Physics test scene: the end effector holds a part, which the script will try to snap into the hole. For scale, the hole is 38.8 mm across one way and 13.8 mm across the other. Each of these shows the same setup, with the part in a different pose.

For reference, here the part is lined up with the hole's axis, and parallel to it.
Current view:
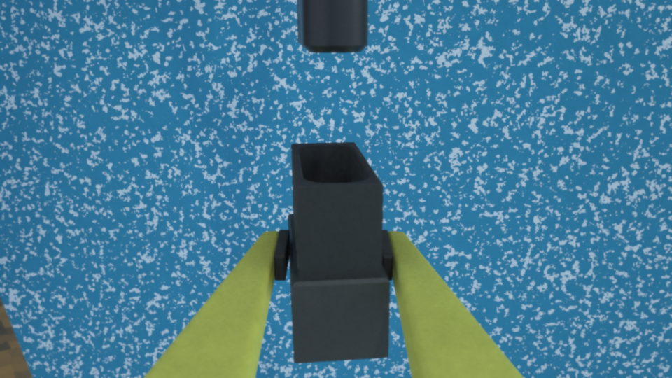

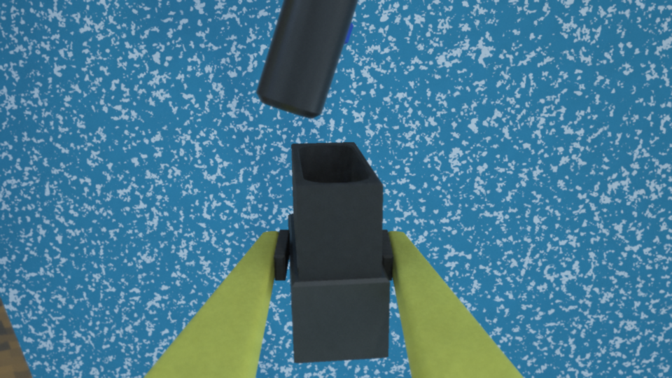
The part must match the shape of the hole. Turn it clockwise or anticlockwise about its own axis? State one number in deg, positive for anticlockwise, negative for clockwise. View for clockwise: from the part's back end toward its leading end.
+1.4
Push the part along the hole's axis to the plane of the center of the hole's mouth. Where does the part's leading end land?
(288, 169)
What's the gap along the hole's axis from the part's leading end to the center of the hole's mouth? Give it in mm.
13.9 mm

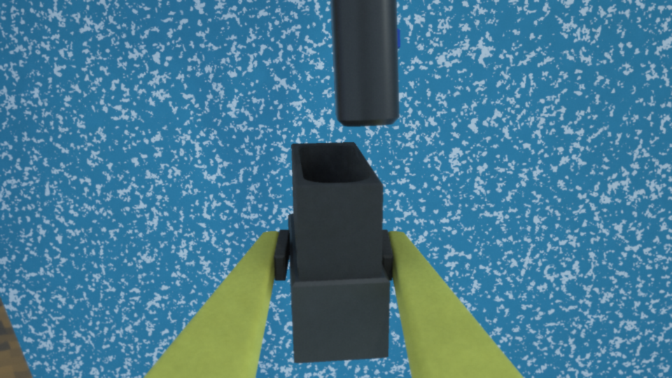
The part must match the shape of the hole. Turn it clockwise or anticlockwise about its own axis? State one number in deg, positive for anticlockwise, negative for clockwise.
+4.9
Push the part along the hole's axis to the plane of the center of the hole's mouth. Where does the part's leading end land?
(364, 159)
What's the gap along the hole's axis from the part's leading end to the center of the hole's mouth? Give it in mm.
9.1 mm

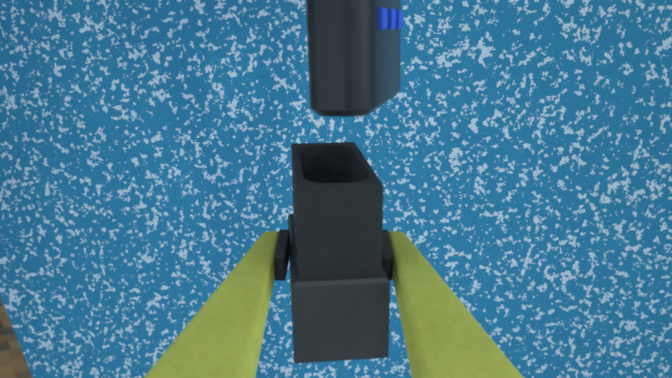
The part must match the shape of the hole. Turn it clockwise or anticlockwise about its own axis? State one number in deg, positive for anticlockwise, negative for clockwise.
+21.0
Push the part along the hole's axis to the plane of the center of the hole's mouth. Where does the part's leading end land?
(359, 168)
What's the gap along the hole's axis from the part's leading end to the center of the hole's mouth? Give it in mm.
14.1 mm

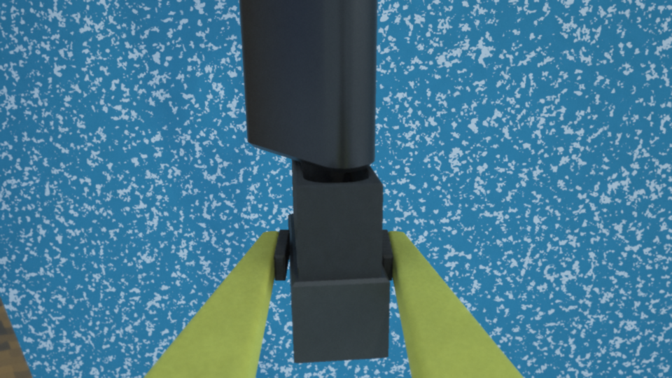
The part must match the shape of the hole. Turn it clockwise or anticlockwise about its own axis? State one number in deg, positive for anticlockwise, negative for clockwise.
-36.1
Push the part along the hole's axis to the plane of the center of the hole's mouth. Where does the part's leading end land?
(307, 159)
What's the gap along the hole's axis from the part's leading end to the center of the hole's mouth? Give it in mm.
1.2 mm

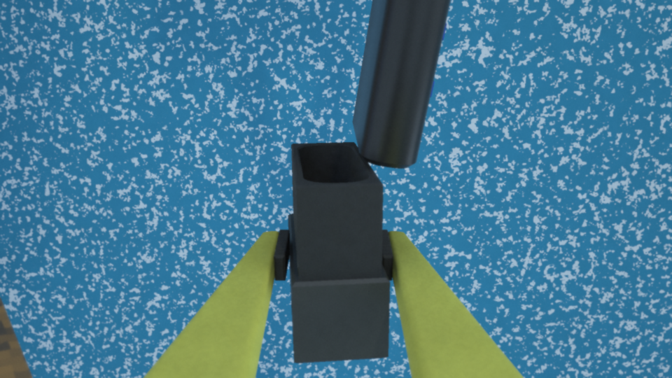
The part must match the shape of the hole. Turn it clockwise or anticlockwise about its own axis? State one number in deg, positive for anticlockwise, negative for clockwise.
+3.8
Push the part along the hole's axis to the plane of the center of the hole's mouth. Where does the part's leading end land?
(380, 152)
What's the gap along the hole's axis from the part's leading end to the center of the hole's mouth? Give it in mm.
2.1 mm

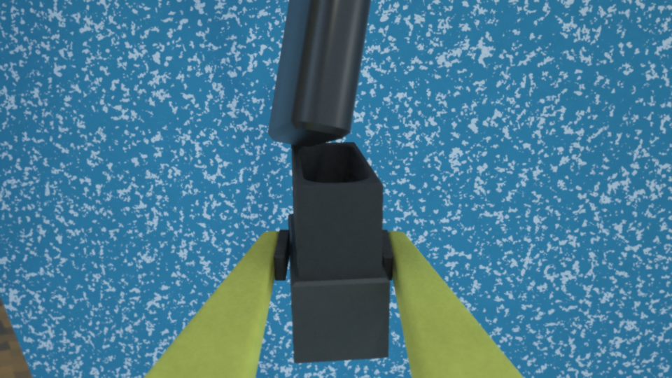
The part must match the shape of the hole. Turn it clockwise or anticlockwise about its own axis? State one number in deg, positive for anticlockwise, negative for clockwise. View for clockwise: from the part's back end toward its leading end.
-9.3
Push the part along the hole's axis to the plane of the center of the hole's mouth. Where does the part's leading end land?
(304, 161)
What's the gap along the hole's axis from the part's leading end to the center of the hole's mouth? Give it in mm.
5.3 mm

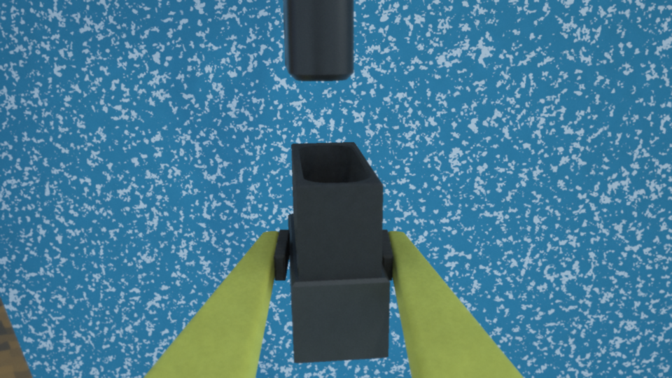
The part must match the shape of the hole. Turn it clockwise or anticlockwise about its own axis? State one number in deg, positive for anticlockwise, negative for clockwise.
-0.7
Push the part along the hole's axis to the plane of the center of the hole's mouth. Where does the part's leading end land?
(317, 162)
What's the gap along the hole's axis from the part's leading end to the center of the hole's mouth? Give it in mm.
19.9 mm
